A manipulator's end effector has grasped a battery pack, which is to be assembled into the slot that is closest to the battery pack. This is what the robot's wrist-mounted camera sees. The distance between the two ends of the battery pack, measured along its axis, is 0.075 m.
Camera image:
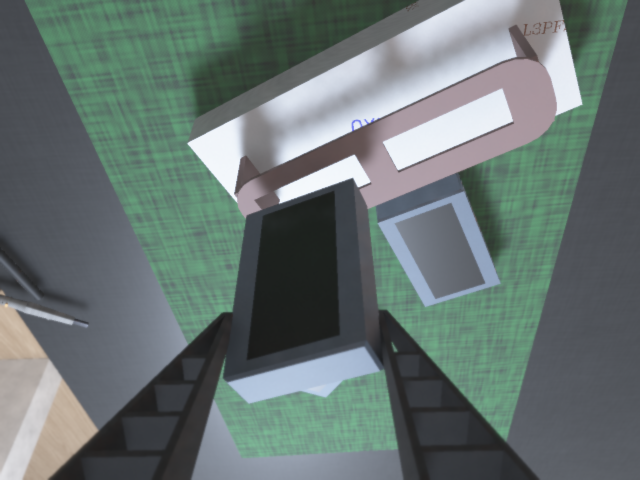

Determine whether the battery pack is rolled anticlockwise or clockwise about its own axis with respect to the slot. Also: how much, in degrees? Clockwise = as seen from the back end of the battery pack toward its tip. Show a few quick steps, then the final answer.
Across its tip, its midline runs from x=258, y=225 to x=357, y=191
Matched to the slot, that would run from x=260, y=228 to x=355, y=187
So it's rolled about 5° clockwise
Final answer: clockwise, 5°

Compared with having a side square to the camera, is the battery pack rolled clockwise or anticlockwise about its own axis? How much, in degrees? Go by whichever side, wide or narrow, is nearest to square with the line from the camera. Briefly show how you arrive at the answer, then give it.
Across its tip, its midline runs from x=258, y=225 to x=357, y=191
Square to the camera, that would run from x=251, y=207 to x=361, y=210
So it's rolled about 26° anticlockwise
Final answer: anticlockwise, 26°

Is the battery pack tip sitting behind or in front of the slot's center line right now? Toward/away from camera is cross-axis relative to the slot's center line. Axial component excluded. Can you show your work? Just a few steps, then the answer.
Tip at x=306, y=208, slot at x=312, y=192
Gap along the axis ≈ 9.2 mm
Pushed straight in, it lands at x=307, y=193
Its miss has a component of 1.9 px away from the viewer
Scale that way ≈ 2.0 px/mm
Offset = 1.9 / 2.0 = 1.0 mm
Final answer: behind

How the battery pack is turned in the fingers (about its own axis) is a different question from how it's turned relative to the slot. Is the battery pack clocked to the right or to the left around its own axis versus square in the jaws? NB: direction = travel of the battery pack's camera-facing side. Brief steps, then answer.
Across its tip, its midline runs from x=258, y=225 to x=357, y=191
Square in the fingers, that would run from x=252, y=209 to x=361, y=207
So it's rolled about 23° to the left
Final answer: left
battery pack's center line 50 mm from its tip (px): x=304, y=309
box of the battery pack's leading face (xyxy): [250, 178, 363, 236]
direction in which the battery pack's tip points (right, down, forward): [-0.01, -0.69, 0.72]
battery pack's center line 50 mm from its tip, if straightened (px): x=304, y=309
